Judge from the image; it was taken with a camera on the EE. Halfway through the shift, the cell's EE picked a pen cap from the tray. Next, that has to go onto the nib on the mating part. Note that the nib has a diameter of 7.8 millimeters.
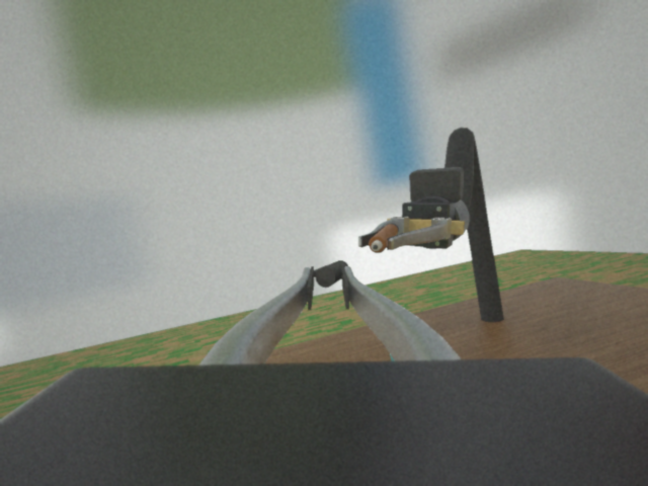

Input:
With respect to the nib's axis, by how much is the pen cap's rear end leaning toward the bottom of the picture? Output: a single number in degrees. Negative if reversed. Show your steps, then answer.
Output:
Leading end at (341, 268)
30 mm back along its center line: (325, 277)
If it were straight, that would be at (323, 284)
The difference has a component of 7.1 px toward the top of the picture
At about 1.92 px/mm, that's 7.1 / 1.92 = 3.7 mm
Its rear end leans asin(3.7 / 30) = 7° that way, so its leading end points toward the bottom of the picture
=> -7

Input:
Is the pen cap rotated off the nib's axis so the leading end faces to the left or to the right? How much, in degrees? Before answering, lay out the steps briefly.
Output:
Leading end at (341, 268)
30 mm back along its center line: (325, 277)
If it were straight, that would be at (323, 284)
The difference has a component of 1.4 px to the right
At about 1.9 px/mm, that's 1.4 / 1.9 = 0.7 mm
Its rear end leans asin(0.7 / 30) = 1° that way, so its leading end points to the left
=> left, 1°

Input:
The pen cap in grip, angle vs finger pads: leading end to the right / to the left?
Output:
right
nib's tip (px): (374, 248)
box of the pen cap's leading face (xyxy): [332, 260, 349, 277]
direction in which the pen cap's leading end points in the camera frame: [0.31, -0.06, 0.95]
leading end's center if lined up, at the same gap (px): (353, 269)
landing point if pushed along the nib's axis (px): (364, 248)
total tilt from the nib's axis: 7°
